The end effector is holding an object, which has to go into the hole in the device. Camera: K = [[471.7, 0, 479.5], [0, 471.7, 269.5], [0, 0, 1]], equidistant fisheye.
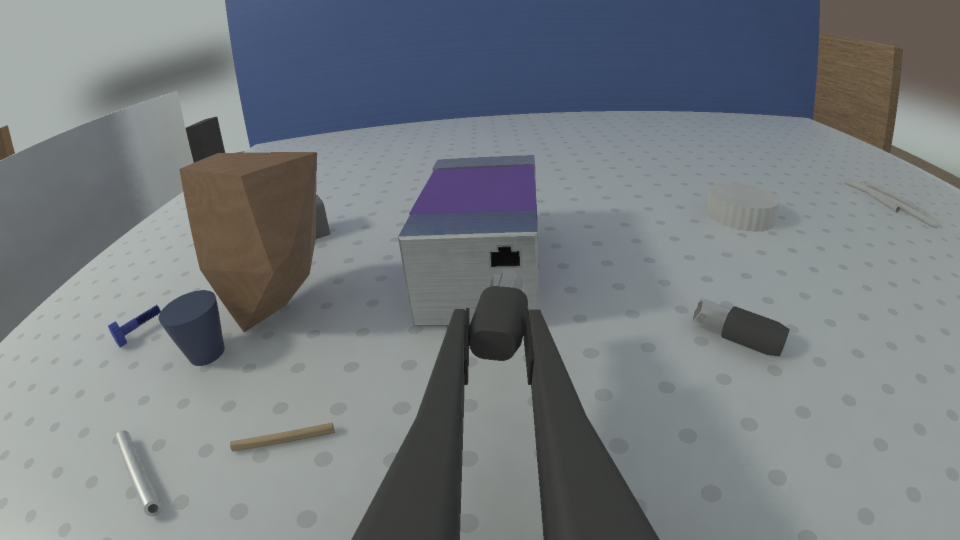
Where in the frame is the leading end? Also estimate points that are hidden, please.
(508, 283)
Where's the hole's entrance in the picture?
(505, 259)
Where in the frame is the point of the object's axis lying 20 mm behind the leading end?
(502, 308)
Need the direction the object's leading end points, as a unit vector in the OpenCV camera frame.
[0.16, -0.39, 0.91]
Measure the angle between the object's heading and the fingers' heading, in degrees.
14°
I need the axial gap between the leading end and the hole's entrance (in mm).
20 mm
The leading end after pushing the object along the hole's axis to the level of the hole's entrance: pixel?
(510, 258)
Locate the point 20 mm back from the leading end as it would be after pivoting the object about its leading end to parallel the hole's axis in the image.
(507, 314)
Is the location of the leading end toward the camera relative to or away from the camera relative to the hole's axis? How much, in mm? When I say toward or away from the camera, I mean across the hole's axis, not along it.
0 mm
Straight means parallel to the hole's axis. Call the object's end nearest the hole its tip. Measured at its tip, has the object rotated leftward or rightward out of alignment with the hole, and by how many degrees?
Rightward, 5°
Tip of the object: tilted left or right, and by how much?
Right by 5°
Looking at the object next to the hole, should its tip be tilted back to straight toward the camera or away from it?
Its tip should be tilted back toward the camera.
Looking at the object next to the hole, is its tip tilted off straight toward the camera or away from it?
Its tip is tilted off away from the camera.
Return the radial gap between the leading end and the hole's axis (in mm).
2 mm
